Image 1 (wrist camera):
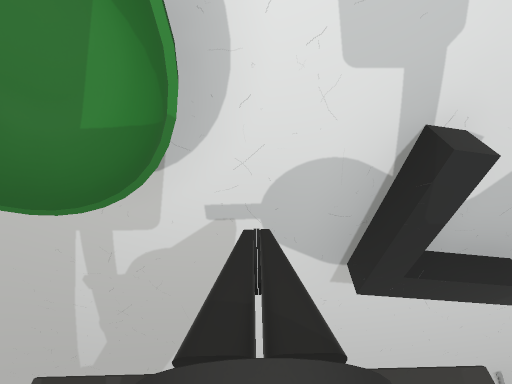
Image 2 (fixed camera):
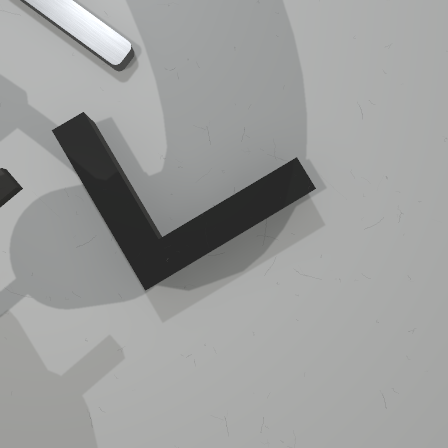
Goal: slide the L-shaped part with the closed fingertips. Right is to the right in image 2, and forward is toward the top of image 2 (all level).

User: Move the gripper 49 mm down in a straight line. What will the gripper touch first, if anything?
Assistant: The table
